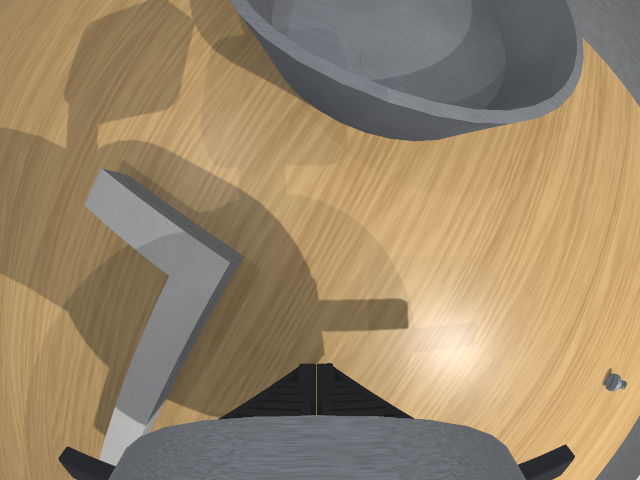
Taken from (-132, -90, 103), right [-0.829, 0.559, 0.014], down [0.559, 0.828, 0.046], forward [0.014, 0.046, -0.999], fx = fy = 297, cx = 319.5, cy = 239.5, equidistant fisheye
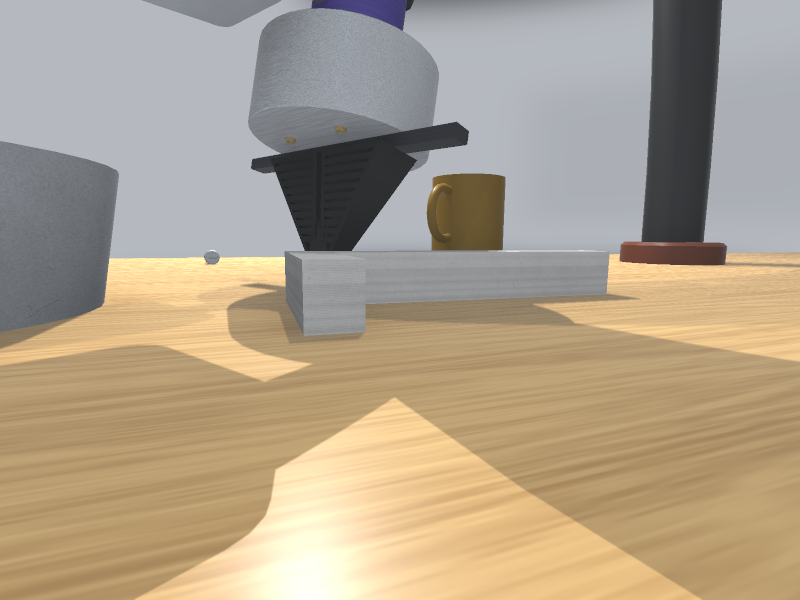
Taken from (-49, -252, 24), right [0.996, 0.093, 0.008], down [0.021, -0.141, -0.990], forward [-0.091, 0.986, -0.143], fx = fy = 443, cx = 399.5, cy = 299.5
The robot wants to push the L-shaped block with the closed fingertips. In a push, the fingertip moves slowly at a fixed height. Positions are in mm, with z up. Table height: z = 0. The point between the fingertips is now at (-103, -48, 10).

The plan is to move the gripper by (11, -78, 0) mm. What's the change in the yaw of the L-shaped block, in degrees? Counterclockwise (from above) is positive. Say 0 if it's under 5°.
26

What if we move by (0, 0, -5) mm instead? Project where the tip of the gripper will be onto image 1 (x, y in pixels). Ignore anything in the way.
(316, 368)

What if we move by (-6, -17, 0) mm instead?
(302, 328)
